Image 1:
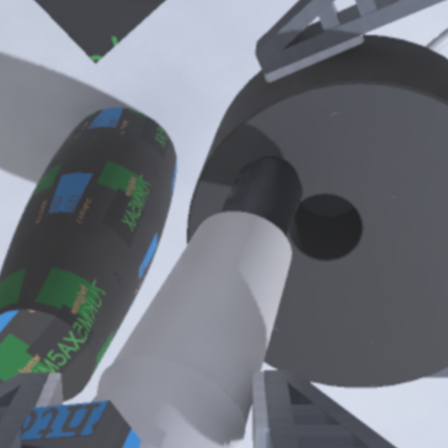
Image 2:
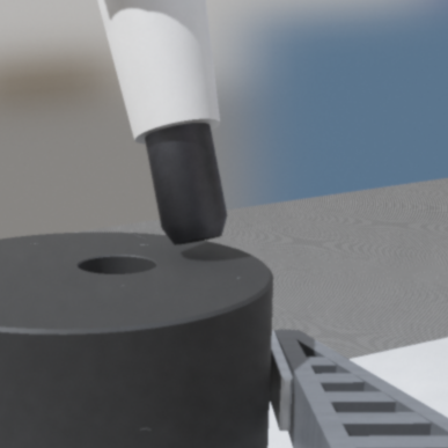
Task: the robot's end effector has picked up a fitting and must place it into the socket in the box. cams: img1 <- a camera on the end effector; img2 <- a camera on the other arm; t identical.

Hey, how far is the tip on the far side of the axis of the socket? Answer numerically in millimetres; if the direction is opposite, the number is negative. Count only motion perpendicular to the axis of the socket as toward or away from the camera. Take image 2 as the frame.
3.4
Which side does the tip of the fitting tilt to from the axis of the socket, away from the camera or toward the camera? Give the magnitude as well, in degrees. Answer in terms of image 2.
16° toward
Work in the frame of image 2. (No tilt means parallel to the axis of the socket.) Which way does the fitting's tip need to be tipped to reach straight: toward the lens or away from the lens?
Away from the lens, by 16°.
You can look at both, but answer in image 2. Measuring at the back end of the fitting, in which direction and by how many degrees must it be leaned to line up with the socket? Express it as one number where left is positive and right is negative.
-10°
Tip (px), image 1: (275, 175)
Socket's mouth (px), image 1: (324, 227)
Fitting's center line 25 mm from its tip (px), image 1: (225, 287)
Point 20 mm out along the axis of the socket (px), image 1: (319, 289)
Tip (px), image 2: (197, 240)
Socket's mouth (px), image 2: (117, 264)
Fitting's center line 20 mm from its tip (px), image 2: (173, 111)
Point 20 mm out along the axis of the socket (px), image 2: (114, 127)
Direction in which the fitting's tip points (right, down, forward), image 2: [0.18, 0.98, -0.04]
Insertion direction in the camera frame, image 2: [0.01, 0.97, 0.25]
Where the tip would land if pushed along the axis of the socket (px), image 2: (197, 258)
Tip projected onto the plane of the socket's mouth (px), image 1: (276, 168)
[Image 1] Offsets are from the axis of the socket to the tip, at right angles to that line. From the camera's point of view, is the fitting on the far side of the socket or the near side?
The near side
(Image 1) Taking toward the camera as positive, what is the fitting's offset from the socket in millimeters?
8.9 mm
